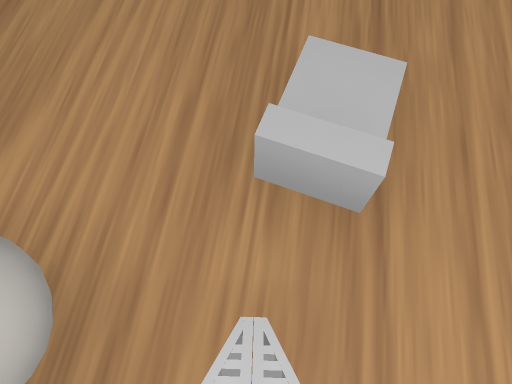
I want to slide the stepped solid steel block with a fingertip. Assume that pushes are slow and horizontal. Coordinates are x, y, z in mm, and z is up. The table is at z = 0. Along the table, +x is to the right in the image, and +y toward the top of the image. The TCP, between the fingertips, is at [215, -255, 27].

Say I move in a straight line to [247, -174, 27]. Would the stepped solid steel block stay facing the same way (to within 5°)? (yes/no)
yes
